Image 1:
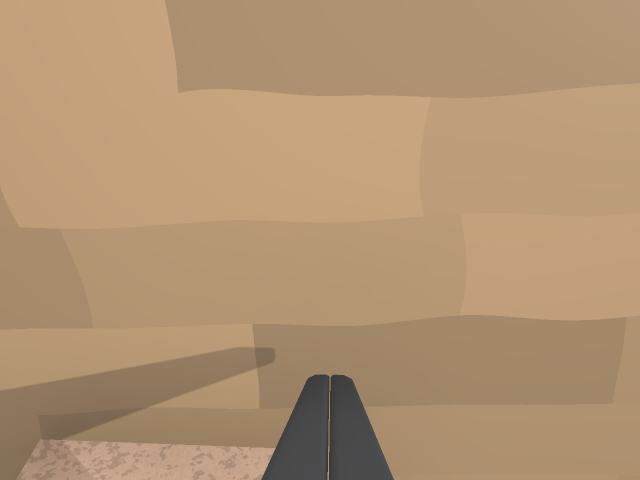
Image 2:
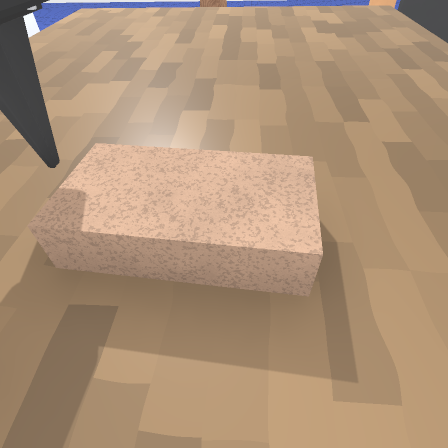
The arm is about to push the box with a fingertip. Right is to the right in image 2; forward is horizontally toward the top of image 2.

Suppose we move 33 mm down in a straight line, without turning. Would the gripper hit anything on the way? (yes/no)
yes
